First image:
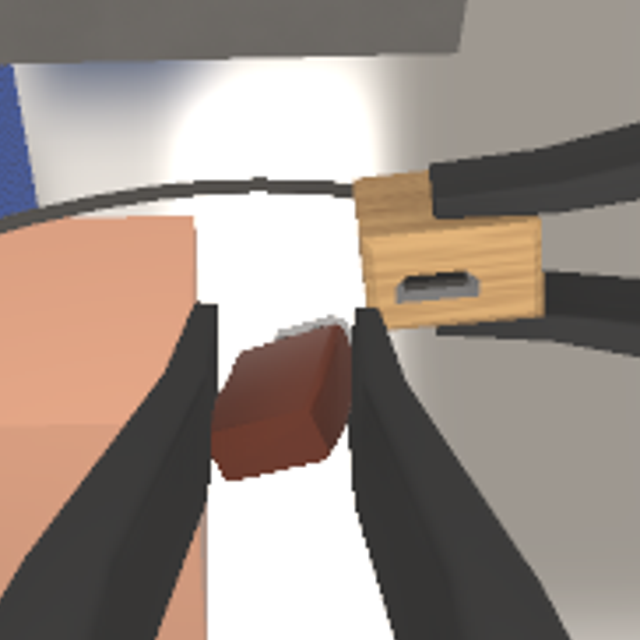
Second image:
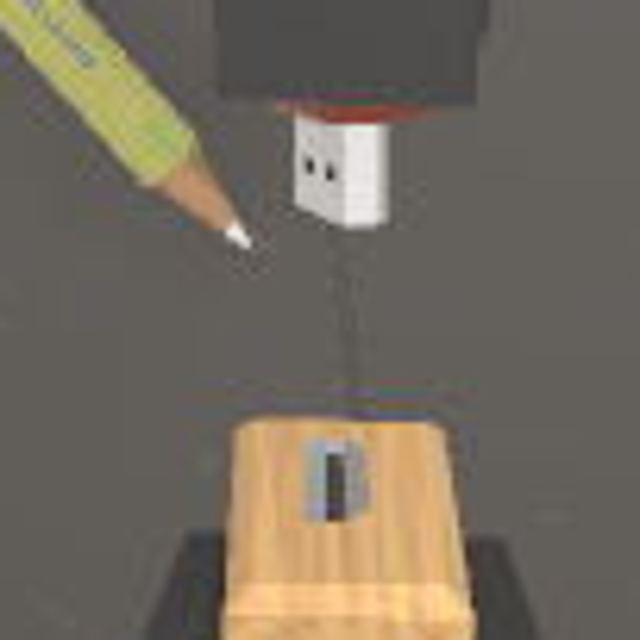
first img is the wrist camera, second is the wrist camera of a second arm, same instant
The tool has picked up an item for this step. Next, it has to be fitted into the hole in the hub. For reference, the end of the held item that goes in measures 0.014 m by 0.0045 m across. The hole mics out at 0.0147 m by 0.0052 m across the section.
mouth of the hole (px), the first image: (437, 286)
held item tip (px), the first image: (309, 333)
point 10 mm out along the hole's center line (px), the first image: (444, 311)
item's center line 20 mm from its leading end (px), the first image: (284, 398)
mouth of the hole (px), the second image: (336, 477)
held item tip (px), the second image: (343, 215)
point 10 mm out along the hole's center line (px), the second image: (339, 368)
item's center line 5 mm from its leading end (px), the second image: (343, 159)
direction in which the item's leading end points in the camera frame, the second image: [0.01, 0.96, 0.30]
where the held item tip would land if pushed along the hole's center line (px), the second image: (340, 364)
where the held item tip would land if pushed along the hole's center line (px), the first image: (308, 294)
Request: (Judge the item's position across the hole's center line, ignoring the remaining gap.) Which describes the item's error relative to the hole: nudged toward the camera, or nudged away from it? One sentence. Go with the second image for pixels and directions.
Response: It's nudged away from the camera.
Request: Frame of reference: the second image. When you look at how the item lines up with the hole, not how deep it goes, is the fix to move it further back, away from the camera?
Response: No
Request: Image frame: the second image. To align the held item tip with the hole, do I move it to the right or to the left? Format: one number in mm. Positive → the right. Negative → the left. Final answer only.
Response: -0.1
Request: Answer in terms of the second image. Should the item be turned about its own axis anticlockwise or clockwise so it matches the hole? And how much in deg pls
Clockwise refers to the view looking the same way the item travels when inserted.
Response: 17° clockwise
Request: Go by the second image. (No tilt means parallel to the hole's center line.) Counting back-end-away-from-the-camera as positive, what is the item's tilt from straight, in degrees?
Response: 11 degrees
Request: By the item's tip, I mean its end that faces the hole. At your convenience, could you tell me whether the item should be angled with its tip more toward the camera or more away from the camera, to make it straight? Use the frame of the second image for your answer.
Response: Away
